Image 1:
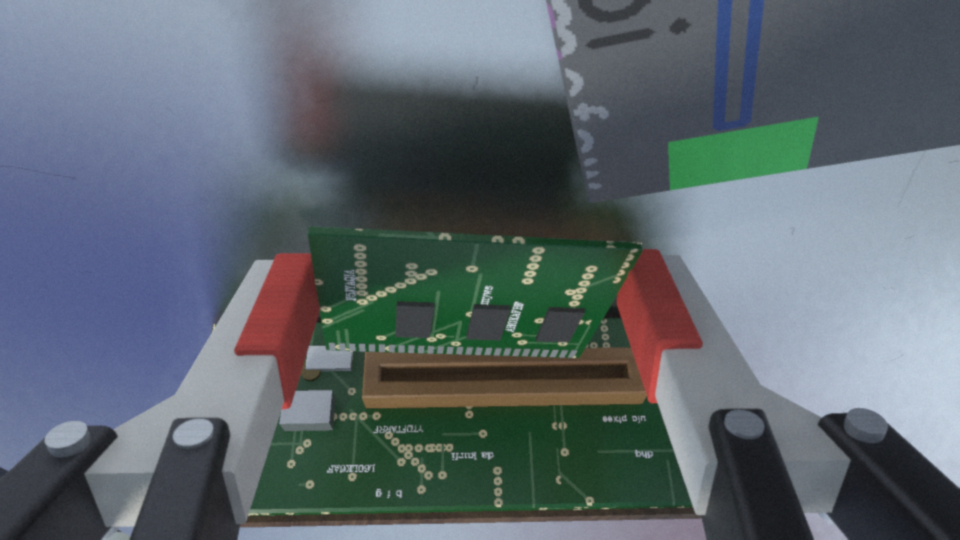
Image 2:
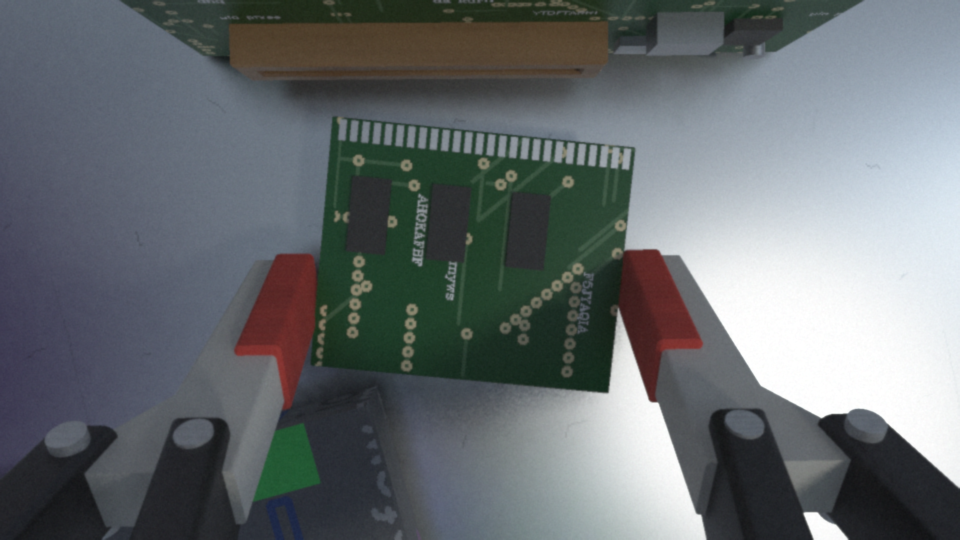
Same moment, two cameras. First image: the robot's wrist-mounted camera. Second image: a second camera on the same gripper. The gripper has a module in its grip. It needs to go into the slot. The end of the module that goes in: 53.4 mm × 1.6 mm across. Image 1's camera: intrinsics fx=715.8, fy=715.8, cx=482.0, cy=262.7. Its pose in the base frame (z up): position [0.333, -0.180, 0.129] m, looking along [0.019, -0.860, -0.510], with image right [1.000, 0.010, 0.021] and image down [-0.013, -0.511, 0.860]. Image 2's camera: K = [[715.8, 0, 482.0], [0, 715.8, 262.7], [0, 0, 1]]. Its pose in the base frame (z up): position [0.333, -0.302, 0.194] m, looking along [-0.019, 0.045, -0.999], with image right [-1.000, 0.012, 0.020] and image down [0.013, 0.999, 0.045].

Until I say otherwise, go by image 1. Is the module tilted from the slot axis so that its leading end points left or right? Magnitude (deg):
left, 6.4 degrees
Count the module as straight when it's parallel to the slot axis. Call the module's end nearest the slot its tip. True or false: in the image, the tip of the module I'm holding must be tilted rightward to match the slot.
True
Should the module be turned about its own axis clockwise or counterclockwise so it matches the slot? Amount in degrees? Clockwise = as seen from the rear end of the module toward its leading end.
0.0 degrees
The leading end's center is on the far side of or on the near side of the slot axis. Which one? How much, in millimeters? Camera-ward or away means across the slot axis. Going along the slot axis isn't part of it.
far side, 0.1 mm
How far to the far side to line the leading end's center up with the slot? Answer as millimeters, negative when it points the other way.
-0.1
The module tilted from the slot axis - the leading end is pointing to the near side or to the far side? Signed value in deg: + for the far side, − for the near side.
-0.5
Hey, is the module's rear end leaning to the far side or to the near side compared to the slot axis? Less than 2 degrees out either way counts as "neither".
neither
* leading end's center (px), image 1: x=455, y=351
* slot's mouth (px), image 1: x=504, y=371
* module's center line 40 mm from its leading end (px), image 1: x=476, y=251
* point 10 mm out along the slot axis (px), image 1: x=506, y=353
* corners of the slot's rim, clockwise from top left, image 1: x=380, y=365, x=627, y=362, x=629, y=376, x=380, y=380
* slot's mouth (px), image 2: x=422, y=72
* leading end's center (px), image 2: x=484, y=132
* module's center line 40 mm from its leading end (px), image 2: x=462, y=356
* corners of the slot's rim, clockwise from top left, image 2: x=259, y=71, x=581, y=69, x=578, y=73, x=265, y=76
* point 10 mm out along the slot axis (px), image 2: x=423, y=130
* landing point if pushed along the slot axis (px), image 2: x=484, y=72
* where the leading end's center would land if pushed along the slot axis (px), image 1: x=456, y=370
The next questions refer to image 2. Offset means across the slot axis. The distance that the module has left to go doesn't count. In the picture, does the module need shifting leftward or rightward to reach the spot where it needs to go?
It needs shifting leftward.
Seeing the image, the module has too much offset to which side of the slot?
The right
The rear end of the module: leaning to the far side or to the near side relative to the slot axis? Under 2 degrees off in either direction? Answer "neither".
neither
